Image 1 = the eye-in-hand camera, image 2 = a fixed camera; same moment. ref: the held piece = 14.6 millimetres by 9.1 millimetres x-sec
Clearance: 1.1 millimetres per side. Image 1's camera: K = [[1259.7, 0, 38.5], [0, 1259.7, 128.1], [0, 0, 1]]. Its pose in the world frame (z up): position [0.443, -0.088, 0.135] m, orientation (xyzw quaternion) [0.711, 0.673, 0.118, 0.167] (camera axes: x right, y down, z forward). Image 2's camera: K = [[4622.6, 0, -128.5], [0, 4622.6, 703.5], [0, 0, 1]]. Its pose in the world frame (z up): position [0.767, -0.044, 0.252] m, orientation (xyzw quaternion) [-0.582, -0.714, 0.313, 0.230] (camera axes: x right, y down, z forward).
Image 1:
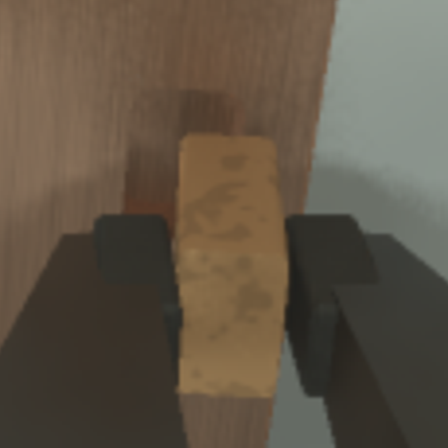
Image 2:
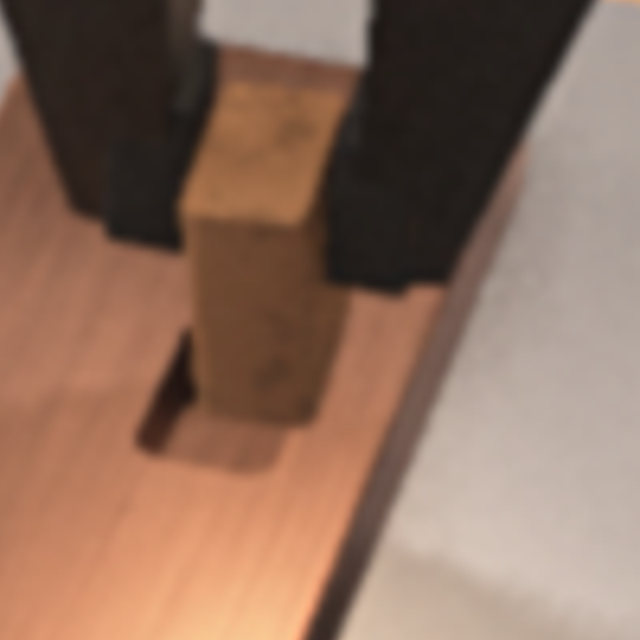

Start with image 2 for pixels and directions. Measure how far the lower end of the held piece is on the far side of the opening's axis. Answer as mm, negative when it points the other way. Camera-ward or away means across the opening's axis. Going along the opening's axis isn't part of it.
-1.8

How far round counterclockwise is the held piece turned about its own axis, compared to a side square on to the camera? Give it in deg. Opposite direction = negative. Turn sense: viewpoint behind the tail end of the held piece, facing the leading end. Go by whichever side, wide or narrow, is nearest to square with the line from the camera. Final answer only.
-15

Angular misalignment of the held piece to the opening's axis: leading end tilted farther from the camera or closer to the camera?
Farther

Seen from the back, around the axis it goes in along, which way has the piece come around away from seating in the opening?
Counterclockwise

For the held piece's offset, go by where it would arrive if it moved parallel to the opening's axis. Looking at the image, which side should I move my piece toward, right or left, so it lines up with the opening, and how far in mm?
Left, 3.6 mm

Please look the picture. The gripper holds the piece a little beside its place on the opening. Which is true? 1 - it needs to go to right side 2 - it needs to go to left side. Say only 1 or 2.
2

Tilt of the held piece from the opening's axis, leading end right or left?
Right
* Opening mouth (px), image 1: (182, 167)
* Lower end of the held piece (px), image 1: (224, 201)
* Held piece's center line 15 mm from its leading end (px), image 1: (226, 289)
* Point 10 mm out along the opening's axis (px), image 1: (187, 212)
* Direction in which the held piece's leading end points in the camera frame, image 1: [0.12, -0.46, 0.88]
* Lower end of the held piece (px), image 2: (276, 357)
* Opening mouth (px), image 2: (228, 396)
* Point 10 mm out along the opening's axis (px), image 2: (230, 296)
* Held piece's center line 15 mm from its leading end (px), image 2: (266, 208)
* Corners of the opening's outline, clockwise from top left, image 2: (189, 315), (329, 343), (269, 481), (125, 451)
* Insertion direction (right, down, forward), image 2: [0.04, 0.71, 0.70]
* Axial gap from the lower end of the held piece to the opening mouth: 5.6 mm
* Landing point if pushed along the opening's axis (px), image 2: (274, 413)
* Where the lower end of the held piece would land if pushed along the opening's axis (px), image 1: (219, 177)
